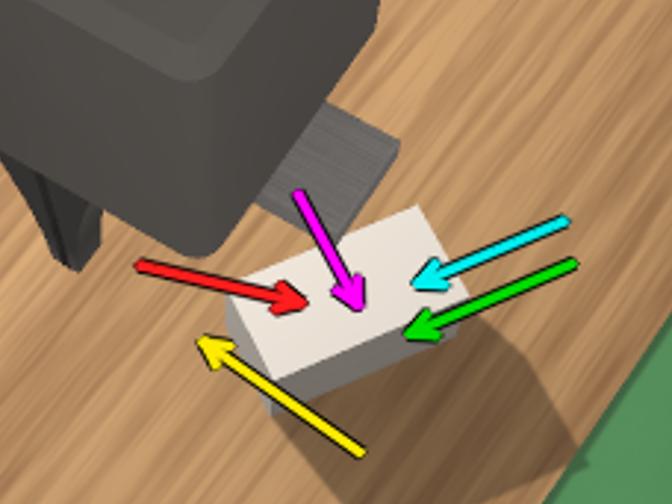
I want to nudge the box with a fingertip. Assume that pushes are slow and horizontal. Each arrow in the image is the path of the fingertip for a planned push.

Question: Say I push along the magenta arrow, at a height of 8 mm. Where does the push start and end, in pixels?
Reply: From (298, 194) to (358, 305)

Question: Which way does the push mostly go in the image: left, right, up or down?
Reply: down

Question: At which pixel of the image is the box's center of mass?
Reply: (343, 311)

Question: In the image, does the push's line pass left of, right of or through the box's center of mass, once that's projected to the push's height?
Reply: Right of it

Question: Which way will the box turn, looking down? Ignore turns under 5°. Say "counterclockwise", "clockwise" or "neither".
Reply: clockwise
